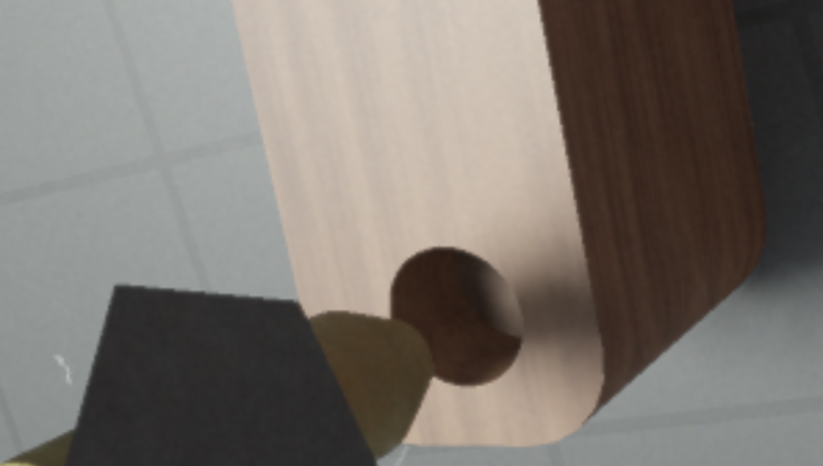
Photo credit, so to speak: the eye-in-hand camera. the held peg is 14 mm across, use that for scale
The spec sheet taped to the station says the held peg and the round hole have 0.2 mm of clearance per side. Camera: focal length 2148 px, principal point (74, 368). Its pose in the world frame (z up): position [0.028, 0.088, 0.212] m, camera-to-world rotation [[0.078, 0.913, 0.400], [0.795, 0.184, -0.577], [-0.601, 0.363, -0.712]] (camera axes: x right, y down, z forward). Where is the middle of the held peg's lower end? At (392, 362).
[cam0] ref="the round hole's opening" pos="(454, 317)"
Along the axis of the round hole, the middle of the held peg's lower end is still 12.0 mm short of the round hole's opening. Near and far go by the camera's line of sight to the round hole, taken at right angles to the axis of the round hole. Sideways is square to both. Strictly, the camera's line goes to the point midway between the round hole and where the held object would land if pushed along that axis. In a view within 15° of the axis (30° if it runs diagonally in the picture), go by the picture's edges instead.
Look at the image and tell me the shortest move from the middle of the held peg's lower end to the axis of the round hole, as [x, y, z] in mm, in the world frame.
[0.0, 0.0, 0.0]
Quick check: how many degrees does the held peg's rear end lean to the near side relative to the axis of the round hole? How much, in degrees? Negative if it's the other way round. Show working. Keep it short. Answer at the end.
Tip at (392, 362)
10 mm back along its center line: (338, 391)
If it were straight, that would be at (337, 402)
The difference has a component of 7.3 px to the near side
At about 8.74 px/mm, that's 7.3 / 8.74 = 0.8 mm
Its rear end leans asin(0.8 / 10) = 5° that way, so its tip points to the far side
=> +5
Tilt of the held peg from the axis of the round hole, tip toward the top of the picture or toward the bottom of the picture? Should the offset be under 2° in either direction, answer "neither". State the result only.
Down
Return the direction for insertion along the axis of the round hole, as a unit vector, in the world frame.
[0.00, 0.00, -1.00]
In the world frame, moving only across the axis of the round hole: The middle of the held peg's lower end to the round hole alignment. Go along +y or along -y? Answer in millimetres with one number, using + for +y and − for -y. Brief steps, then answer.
Move toward the bottom of the picture ≈ 0.0 mm, along [0.75, 0.66, 0.00]
Move to the far side ≈ 0.0 mm, along [0.66, -0.75, 0.00]
y: 0.0 × 0.66 + 0.0 × -0.75 = 0.0 mm
=> 0.0
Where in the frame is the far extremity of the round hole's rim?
(405, 352)
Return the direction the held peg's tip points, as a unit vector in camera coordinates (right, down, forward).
[0.60, -0.26, 0.76]
